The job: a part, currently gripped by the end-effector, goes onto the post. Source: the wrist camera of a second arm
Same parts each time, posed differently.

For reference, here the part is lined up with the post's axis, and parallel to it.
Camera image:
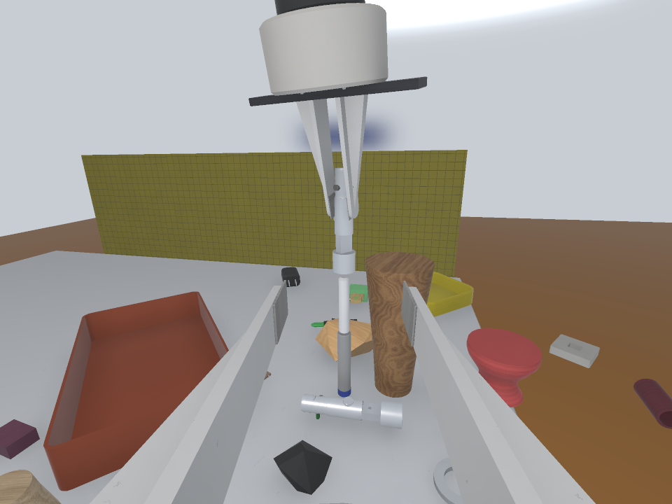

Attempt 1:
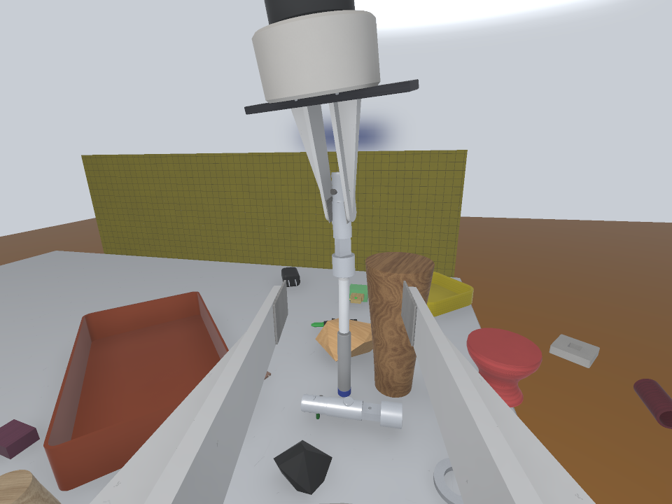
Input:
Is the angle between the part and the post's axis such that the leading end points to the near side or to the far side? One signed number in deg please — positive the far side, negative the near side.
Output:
-1
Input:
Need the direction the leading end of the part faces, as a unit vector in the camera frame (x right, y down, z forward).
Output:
[0.04, 0.96, 0.27]

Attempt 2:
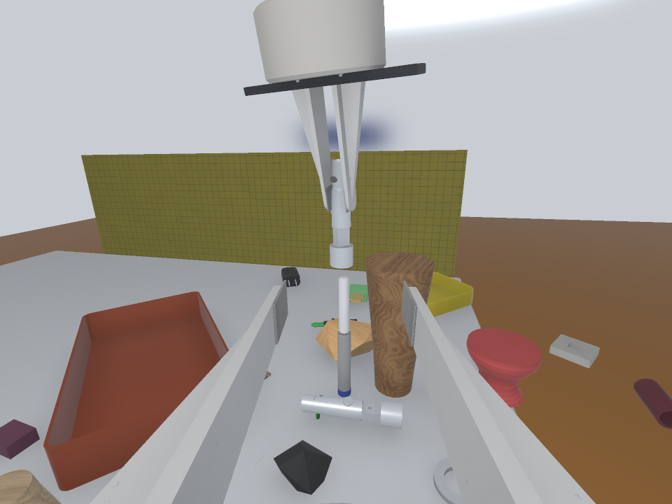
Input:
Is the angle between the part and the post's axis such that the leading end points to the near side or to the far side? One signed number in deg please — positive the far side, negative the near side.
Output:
0
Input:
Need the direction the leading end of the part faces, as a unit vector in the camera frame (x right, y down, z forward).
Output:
[0.01, 0.96, 0.29]
